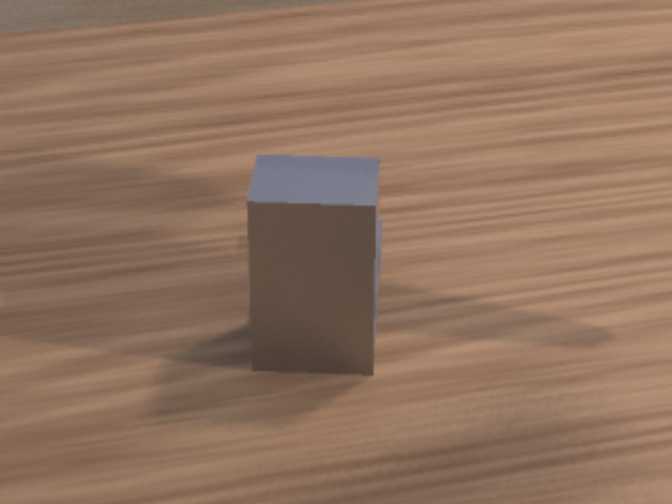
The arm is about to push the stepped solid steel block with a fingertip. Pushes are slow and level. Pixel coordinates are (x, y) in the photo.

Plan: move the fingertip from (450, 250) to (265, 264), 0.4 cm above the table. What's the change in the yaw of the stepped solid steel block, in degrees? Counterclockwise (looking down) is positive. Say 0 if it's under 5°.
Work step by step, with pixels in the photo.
In the photo, it goes mostly left.
The center of mass is at (317, 266). Projected to the push's height, it's at (317, 319).
The push's line passes above the center of mass.
Pushing left, above the center of mass, turns it counterclockwise.
Answer: 51
